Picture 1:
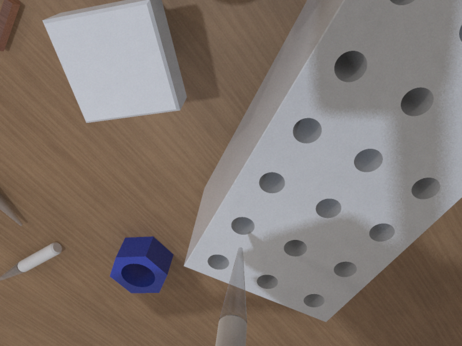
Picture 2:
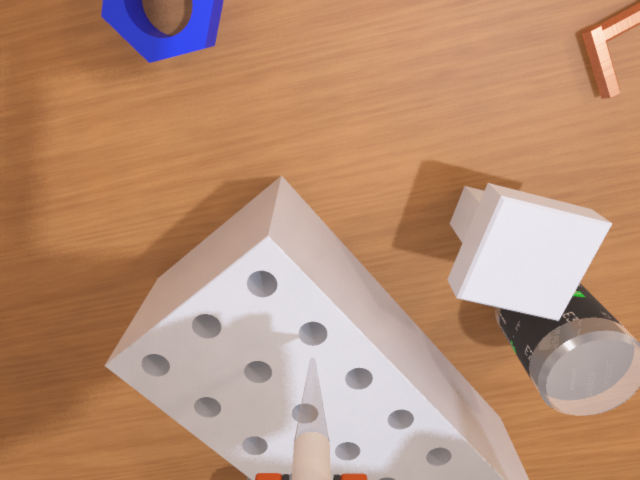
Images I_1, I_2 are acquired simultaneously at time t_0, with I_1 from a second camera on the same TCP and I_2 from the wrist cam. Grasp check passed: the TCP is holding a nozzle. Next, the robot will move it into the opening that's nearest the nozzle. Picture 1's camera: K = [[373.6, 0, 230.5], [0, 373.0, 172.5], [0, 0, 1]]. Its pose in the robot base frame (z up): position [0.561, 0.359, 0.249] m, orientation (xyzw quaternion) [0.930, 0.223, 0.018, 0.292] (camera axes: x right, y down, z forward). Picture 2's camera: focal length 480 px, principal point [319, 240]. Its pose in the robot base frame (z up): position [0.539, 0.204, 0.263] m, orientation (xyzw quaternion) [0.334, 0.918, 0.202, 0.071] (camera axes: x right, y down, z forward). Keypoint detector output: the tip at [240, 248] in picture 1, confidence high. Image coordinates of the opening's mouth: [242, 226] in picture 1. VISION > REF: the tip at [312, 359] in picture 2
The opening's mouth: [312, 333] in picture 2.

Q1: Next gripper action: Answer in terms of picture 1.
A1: It's lined up and straight, so guide it straight in.
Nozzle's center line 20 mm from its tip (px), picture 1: [235, 295]
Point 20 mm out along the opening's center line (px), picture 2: [312, 377]
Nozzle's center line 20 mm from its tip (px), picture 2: [312, 411]
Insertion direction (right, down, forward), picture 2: [-0.01, -0.42, 0.91]
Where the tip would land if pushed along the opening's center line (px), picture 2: [312, 334]
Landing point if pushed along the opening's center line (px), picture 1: [243, 225]
